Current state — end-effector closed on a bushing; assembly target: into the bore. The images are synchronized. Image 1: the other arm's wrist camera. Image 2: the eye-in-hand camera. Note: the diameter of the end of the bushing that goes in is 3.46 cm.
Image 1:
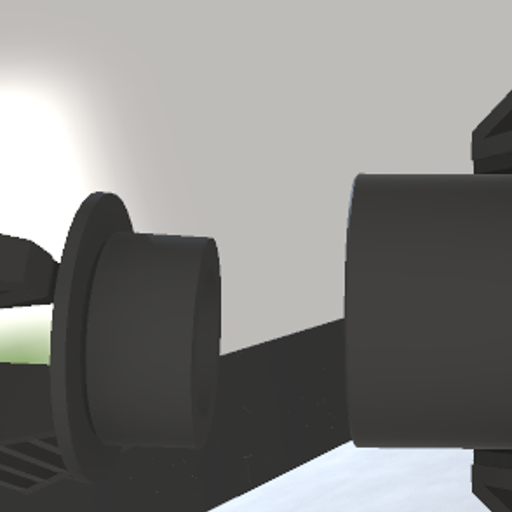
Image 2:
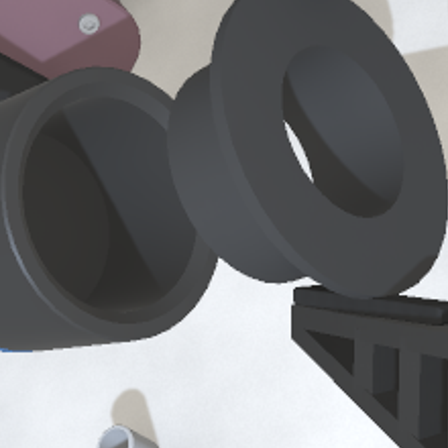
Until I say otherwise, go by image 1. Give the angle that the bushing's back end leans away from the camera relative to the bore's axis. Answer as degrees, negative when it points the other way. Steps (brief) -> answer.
Leading end at [208, 342]
10 mm back along its center line: [145, 339]
If it were straight, that would be at [147, 342]
The difference has a component of 2.6 px toward the camera
At about 2.05 px/mm, that's 2.6 / 2.05 = 1.3 mm
Its back end leans asin(1.3 / 10) = 7° that way, so its leading end points away from the camera
Answer: -7
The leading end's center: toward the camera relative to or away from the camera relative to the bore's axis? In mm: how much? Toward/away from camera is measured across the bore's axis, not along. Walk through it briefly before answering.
Image 1: leading end at [208, 342], bore at [357, 311]
Image 2: leading end at [256, 170], bore at [124, 200]
Let g be the gap along the axis, d the offset away from image 1's camera, and s the offset downward in image 1
s ≈ 5.4 mm
In image 1 it looks 24.6 mm out along the axis: 1.0 g - 0.08 d = 24.6
In image 2 it looks 0.8 mm across the axis (down is positive): 0.82 d + 0.57 s = 0.8
Solving: g = 24.4 mm, d = -2.8 mm
Answer: Toward, 2.8 mm
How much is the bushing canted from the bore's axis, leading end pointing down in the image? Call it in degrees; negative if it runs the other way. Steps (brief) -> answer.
Leading end at [208, 342]
10 mm back along its center line: [145, 339]
If it were straight, that would be at [147, 342]
The difference has a component of 2.8 px up in the image
At about 6.08 px/mm, that's 2.8 / 6.08 = 0.5 mm
Its back end leans asin(0.5 / 10) = 3° that way, so its leading end points down in the image
Answer: 3
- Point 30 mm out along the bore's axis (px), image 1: [179, 310]
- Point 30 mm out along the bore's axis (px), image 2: [255, 165]
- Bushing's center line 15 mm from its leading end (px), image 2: [331, 136]
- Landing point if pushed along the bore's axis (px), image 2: [152, 198]
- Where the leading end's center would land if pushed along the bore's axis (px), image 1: [355, 343]
